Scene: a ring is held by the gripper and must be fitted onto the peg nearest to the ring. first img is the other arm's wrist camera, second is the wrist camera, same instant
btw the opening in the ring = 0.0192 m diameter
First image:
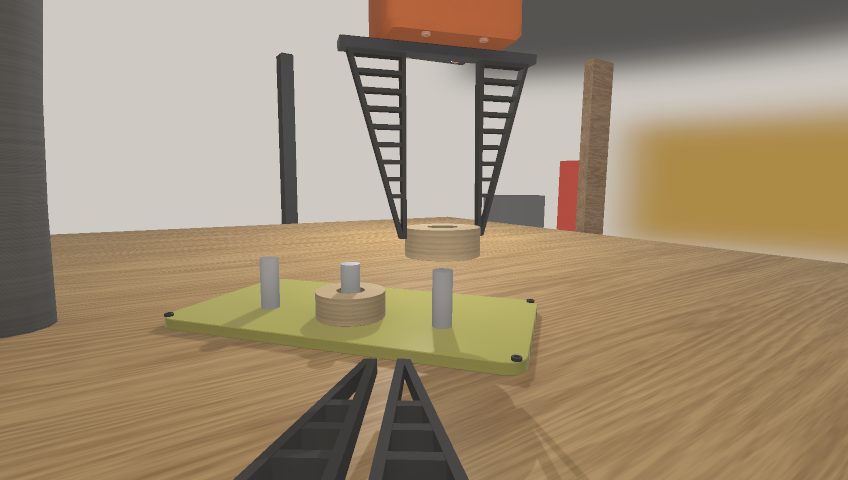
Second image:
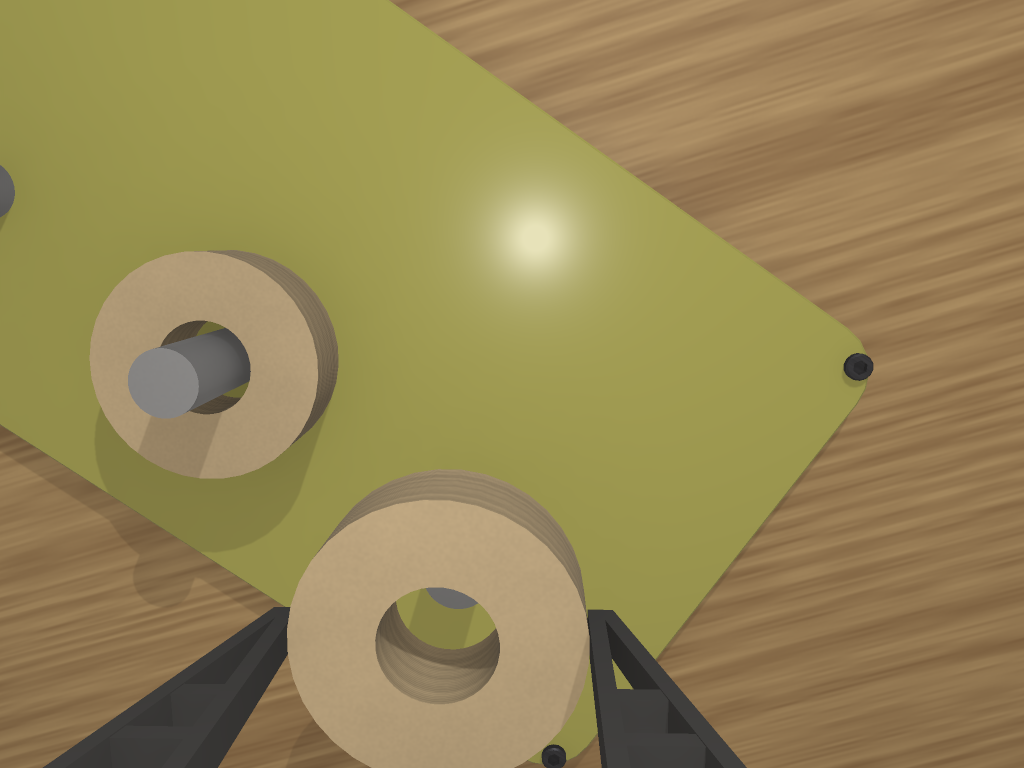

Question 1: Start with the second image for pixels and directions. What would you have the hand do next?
It's lined up and straight, so push it straight on.
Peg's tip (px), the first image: [442, 270]
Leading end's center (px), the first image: [442, 255]
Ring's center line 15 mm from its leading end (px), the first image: [442, 231]
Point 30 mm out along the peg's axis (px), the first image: [443, 222]
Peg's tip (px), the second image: [457, 576]
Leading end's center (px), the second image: [450, 597]
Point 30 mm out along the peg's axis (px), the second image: [439, 657]
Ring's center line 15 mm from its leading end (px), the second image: [439, 637]
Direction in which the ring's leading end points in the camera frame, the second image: [0.04, -0.16, 0.99]
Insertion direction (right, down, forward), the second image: [0.03, -0.17, 0.98]
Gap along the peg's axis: 9.5 mm
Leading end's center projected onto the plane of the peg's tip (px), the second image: [455, 575]
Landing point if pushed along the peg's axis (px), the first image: [442, 270]
